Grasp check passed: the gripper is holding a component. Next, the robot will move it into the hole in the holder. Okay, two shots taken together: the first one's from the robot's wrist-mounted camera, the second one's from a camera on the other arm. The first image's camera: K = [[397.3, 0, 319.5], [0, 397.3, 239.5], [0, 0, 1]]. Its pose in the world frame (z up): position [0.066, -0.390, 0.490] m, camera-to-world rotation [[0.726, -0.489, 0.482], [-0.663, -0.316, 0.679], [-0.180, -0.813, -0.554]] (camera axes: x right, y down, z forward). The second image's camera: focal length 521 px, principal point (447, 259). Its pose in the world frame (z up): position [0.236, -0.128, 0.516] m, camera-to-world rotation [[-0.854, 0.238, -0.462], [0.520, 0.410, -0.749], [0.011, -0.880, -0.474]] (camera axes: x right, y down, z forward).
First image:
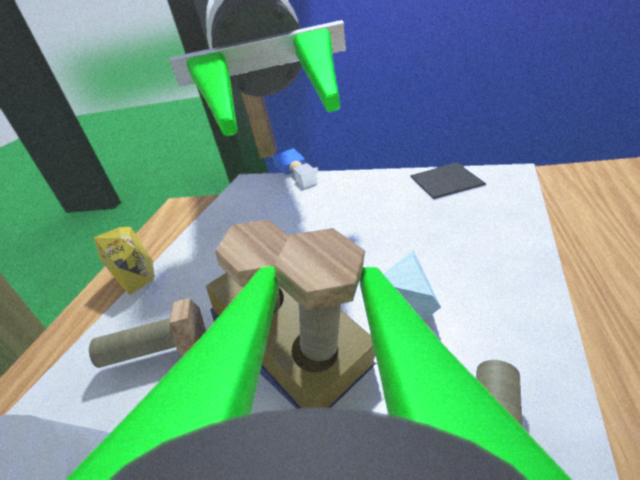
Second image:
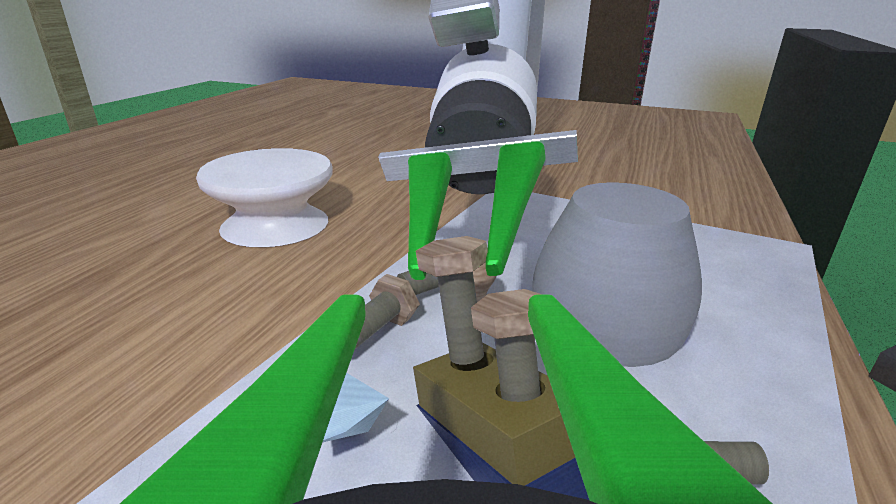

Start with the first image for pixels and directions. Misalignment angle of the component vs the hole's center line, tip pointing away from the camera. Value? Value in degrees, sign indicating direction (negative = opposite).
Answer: -1.8
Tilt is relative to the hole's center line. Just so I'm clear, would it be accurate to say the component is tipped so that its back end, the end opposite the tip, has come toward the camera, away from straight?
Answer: No
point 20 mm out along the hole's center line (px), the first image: (315, 325)
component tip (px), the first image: (319, 343)
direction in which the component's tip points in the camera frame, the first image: [-0.01, 0.71, 0.70]
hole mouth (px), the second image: (471, 360)
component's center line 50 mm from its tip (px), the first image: (320, 265)
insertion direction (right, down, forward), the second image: [0.13, 0.96, 0.25]
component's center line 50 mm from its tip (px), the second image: (452, 254)
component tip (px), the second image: (466, 356)
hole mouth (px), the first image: (314, 350)
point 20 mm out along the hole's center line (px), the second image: (466, 321)
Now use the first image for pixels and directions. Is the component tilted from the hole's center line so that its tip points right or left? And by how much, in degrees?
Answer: right, 0.1°
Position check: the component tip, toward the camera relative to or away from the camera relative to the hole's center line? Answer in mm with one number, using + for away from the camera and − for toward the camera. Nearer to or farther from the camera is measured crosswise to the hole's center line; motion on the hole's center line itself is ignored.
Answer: 1.4
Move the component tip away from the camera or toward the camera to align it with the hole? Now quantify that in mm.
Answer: toward, 1.4 mm
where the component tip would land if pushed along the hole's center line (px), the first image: (318, 347)
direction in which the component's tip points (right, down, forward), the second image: [0.14, 0.95, 0.27]
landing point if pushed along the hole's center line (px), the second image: (467, 362)
